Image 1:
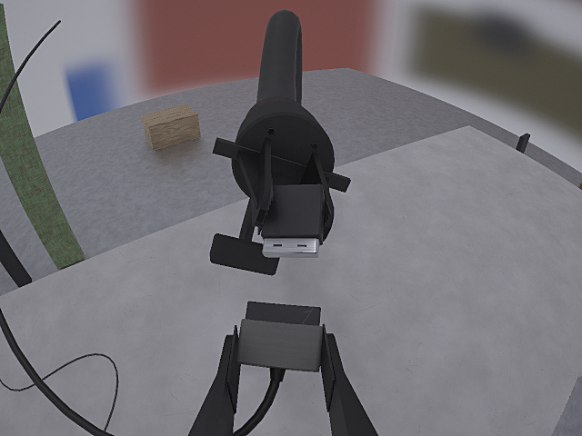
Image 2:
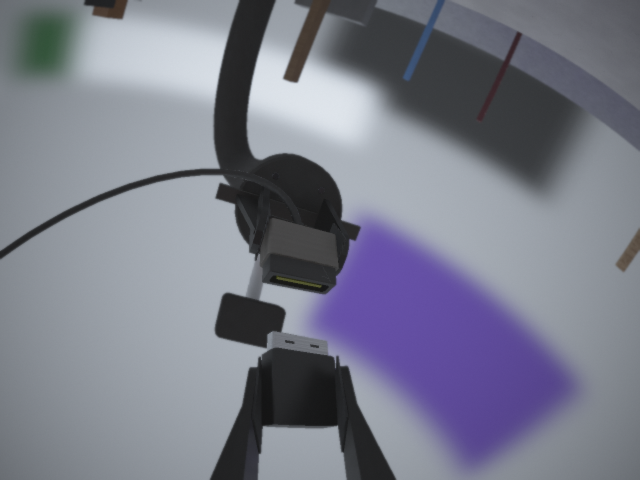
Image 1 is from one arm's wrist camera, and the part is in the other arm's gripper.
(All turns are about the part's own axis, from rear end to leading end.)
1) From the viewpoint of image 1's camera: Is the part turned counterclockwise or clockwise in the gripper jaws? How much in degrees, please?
Counterclockwise, 30°
